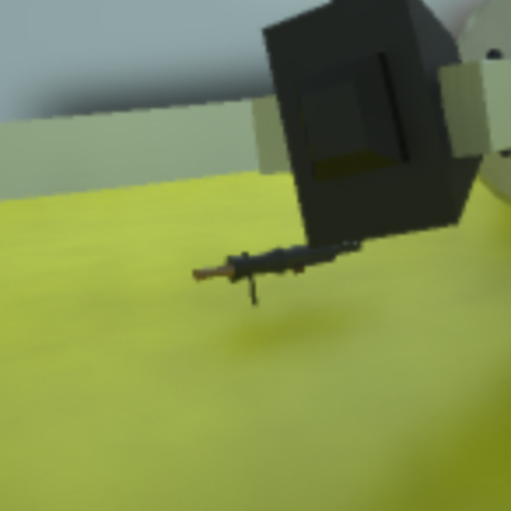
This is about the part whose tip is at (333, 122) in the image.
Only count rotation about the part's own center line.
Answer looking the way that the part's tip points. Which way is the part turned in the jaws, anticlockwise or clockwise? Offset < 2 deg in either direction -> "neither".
clockwise
